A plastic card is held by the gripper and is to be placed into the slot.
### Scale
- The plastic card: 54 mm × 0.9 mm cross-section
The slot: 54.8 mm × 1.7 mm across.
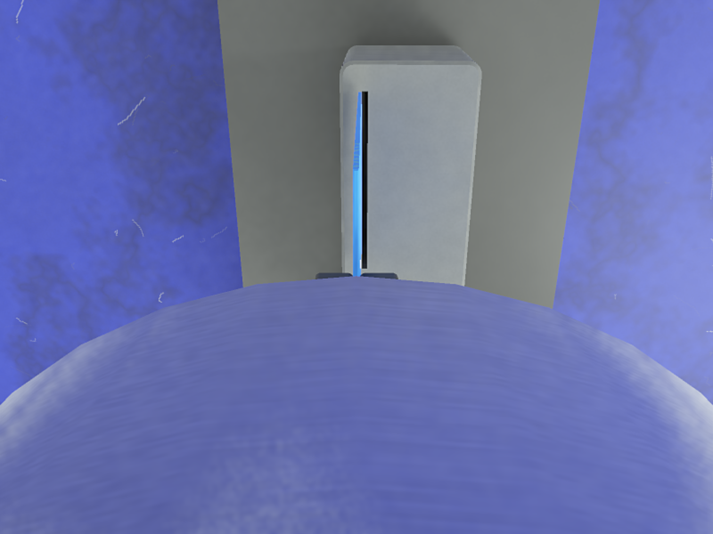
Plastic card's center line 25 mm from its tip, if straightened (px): (357, 218)
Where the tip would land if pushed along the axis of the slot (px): (360, 183)
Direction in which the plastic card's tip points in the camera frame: [0.01, -0.39, 0.92]
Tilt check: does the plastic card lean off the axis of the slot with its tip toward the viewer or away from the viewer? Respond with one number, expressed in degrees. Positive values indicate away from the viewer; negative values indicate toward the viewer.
2
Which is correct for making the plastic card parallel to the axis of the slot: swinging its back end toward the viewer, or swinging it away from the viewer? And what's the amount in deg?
2° away
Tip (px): (359, 187)
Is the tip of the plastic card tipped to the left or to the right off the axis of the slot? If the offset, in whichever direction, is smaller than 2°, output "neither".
neither
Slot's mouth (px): (364, 185)
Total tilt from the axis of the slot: 3°
